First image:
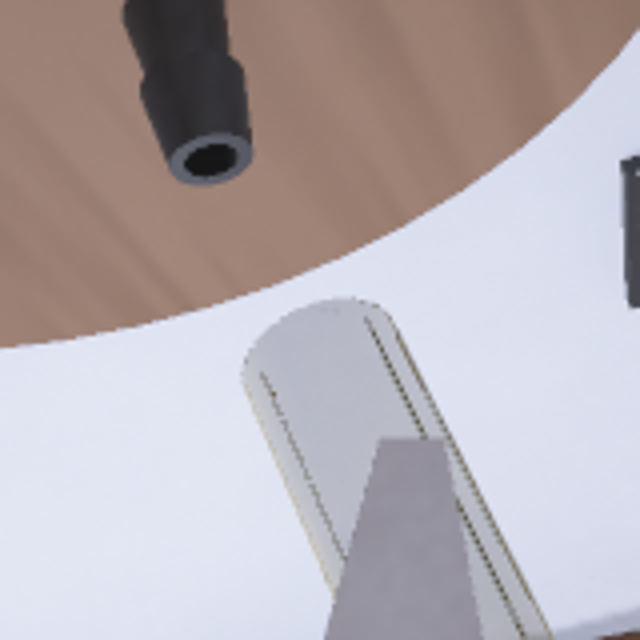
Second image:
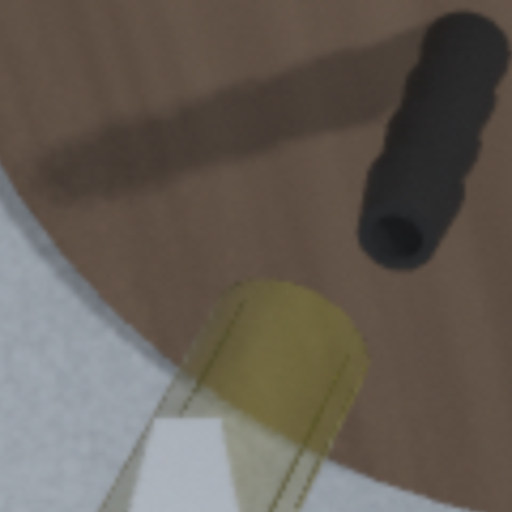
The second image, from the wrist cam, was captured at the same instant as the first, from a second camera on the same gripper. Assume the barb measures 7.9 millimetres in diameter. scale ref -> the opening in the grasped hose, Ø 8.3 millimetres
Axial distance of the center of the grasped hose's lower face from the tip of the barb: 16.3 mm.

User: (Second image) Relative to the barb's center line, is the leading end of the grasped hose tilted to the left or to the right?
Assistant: right

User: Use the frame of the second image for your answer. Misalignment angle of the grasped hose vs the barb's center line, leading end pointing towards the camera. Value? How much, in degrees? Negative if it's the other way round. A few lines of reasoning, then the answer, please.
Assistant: Leading end at (292, 335)
10 mm back along its center line: (235, 443)
If it were straight, that would be at (253, 428)
The difference has a component of 23.6 px further from the camera
At about 11.29 px/mm, that's 23.6 / 11.29 = 2.1 mm
Its tail end leans asin(2.1 / 10) = 12° that way, so its leading end points nearer to the camera
Answer: 12

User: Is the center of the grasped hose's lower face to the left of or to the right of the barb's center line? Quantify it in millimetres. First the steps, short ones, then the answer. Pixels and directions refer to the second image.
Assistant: Leading end at (292, 335), barb at (396, 237)
Gap along the axis ≈ 16.3 mm
Pushed straight on, it lands at (346, 206)
Its miss has a component of 58.0 px to the left
Scale that way ≈ 13.35 px/mm
Offset = 58.0 / 13.35 = 4.3 mm
Answer: 4.3 mm left

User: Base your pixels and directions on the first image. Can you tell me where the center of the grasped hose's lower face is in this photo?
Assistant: (318, 354)

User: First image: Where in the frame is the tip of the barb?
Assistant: (211, 160)

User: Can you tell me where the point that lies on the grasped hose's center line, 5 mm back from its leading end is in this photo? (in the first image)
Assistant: (343, 407)

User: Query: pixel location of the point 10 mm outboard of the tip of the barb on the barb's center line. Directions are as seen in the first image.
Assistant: (240, 275)

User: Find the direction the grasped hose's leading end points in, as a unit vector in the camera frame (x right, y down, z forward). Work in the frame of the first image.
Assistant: [-0.38, -0.70, 0.61]

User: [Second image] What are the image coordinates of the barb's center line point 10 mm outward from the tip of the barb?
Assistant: (367, 315)

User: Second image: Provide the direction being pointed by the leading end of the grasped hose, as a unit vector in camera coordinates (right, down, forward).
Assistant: [0.38, -0.69, 0.62]

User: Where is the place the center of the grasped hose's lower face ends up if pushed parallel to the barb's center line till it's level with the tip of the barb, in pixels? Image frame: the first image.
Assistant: (268, 164)
